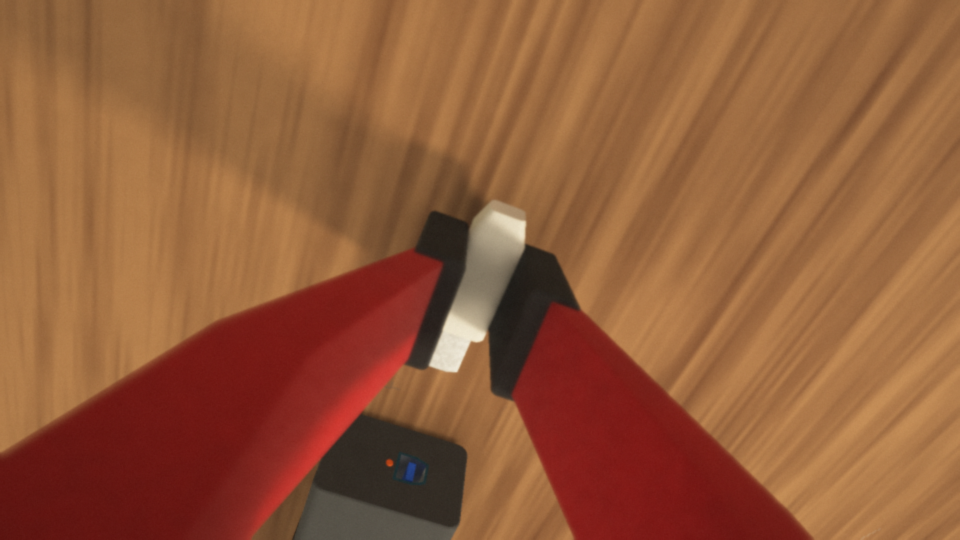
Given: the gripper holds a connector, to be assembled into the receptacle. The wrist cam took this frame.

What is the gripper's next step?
Tilt the connector's back end 2° to the near side, pivoting on its tip. Move the connector 4 mm right and 2 mm to the far side. Then slide it straight in.
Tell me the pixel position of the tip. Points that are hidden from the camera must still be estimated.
(444, 361)
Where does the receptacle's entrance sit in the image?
(411, 469)
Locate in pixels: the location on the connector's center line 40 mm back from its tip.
(500, 228)
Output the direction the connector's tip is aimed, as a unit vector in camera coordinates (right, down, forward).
[-0.34, 0.82, 0.46]
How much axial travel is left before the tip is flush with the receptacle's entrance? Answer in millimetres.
43 mm
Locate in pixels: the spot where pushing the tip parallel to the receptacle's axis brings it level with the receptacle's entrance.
(398, 469)
